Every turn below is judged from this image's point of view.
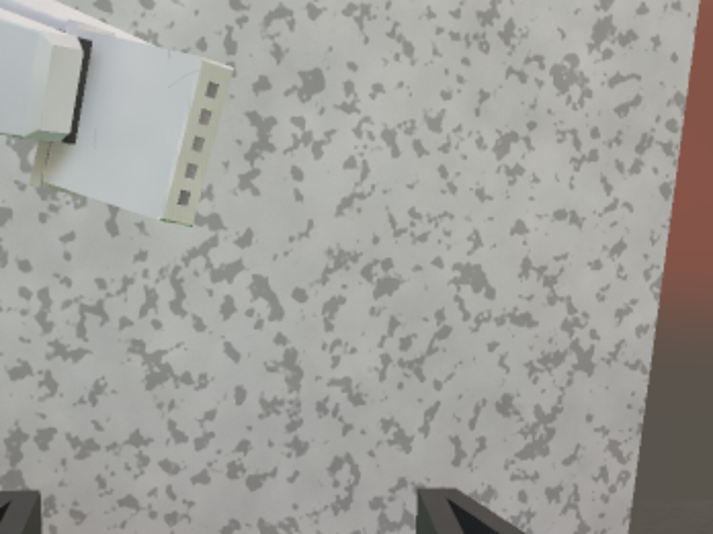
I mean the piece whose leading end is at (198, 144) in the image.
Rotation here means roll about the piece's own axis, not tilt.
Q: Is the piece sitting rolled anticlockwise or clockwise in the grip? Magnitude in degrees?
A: clockwise, 6°

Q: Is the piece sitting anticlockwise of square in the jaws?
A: no
